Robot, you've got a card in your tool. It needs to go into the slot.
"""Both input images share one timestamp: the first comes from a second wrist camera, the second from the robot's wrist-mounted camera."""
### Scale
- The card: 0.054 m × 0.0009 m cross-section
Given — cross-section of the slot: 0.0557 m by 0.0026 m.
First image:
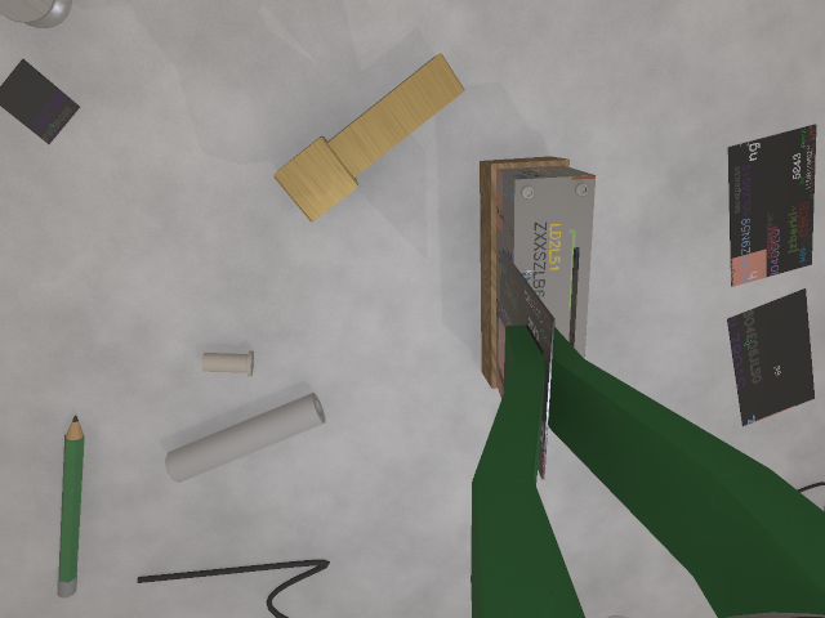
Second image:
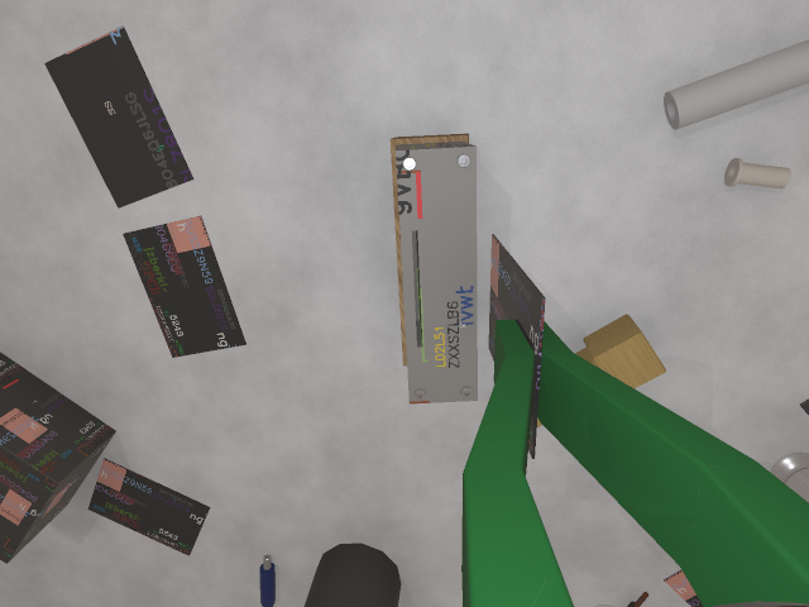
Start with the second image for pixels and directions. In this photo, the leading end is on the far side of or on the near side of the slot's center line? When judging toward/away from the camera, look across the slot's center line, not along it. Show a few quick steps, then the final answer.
The second image: leading end at (491, 292), slot at (417, 291)
The first image: leading end at (500, 308), slot at (573, 307)
Let g be the gap along the axis, d the offset away from the second image's camera, and s the offset to the right in the second image
s ≈ 31.4 mm
In the second image it looks 4.6 mm out along the axis: 0.31 g + 0.93 d - 0.2 s = 4.6
In the first image it looks -20.1 mm out along the axis: 0.43 g - 0.82 d - 0.37 s = -20.1
Solving: g = 1.6 mm, d = 11.2 mm
So: Far side
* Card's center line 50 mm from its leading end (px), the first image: (523, 354)
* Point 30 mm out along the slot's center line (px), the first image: (595, 332)
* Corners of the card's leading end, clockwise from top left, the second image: (491, 237), (493, 237), (490, 344), (488, 344)
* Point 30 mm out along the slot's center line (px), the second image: (420, 314)
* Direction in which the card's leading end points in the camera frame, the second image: [-0.01, -0.33, 0.94]
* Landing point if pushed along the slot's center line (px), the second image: (490, 291)
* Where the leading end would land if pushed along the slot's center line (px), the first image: (499, 307)
